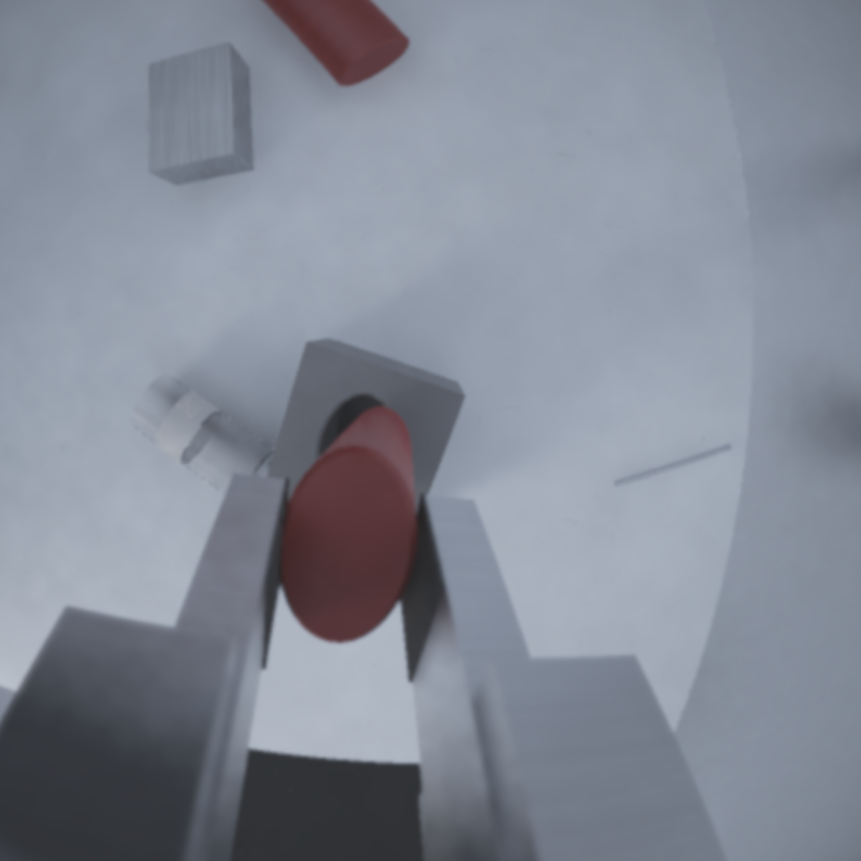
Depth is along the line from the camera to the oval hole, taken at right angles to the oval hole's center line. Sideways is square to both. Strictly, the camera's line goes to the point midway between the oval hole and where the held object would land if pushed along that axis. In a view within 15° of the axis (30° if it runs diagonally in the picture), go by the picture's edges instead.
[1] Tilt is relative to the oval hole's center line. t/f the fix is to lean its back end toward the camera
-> false

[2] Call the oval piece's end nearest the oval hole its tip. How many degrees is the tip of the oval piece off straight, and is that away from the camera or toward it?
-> 5°, away from the camera

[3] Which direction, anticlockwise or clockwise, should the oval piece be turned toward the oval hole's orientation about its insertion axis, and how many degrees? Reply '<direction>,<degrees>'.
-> clockwise,10

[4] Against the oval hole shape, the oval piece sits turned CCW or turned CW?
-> CCW

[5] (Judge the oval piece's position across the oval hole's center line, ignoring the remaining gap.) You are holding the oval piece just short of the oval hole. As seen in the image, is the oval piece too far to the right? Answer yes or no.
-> Yes

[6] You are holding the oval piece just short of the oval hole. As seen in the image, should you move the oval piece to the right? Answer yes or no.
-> No

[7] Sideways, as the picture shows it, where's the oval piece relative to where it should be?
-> Too far right
